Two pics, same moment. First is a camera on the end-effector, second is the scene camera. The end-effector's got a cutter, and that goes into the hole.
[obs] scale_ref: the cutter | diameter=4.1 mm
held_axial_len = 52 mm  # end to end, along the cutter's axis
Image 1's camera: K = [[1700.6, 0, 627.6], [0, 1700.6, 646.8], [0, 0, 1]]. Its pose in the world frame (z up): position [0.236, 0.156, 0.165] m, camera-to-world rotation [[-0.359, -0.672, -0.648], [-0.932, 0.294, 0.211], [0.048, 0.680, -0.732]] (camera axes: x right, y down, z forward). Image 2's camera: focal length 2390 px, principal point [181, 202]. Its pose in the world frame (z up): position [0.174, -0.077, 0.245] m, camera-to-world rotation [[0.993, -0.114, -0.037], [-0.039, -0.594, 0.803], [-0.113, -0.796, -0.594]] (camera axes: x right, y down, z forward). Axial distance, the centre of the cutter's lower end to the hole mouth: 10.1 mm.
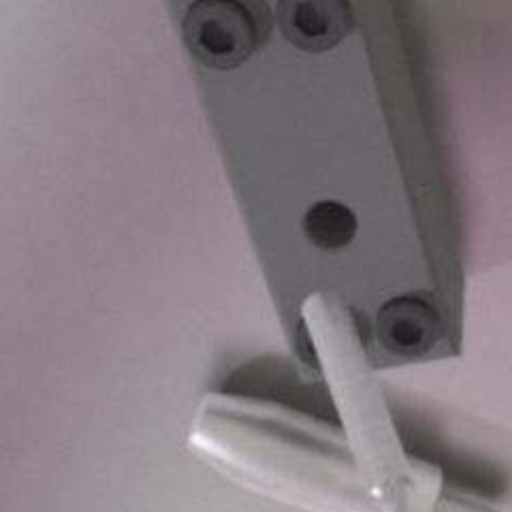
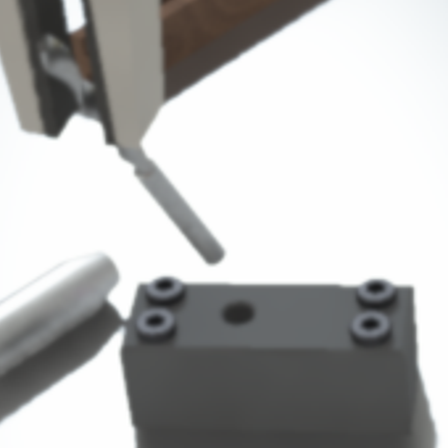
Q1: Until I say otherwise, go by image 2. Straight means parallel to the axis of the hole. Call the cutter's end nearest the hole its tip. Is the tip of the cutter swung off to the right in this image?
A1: Yes.
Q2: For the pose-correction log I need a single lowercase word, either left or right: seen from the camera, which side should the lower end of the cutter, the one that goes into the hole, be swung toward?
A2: left
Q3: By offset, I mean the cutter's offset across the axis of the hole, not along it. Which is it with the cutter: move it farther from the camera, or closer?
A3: Move it closer to the camera, 1 mm.
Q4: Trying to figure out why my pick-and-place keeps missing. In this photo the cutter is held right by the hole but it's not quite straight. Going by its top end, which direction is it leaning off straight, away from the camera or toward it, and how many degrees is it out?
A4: Toward the camera, 11°
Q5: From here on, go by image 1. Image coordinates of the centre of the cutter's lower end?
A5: [322, 303]
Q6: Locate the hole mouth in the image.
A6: [331, 225]
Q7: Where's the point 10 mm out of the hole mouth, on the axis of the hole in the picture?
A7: [323, 279]
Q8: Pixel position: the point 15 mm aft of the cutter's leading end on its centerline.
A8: [367, 423]
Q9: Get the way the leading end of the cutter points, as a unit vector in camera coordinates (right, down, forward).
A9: [-0.35, -0.81, 0.47]
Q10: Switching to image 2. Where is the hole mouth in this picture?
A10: [238, 312]
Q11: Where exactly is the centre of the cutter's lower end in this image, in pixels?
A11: [216, 257]
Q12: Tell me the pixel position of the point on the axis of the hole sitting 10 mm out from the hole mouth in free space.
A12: [231, 261]
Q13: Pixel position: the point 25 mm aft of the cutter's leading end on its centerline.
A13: [138, 160]
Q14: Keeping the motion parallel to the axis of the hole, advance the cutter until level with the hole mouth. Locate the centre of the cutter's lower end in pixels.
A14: [223, 309]
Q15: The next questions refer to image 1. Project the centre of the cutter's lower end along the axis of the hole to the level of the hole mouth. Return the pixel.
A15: [331, 248]
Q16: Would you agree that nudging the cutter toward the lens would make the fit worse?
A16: No
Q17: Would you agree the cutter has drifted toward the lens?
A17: No
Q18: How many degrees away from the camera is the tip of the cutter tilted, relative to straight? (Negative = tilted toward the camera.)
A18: -12°
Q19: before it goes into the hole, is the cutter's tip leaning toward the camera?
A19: yes
